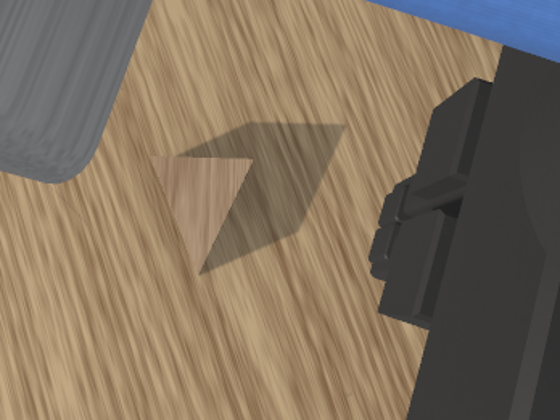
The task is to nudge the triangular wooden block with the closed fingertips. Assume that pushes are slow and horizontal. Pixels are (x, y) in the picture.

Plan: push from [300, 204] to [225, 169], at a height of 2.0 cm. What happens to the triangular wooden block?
It slides, and turns counterclockwise by about 35° (seen from above).
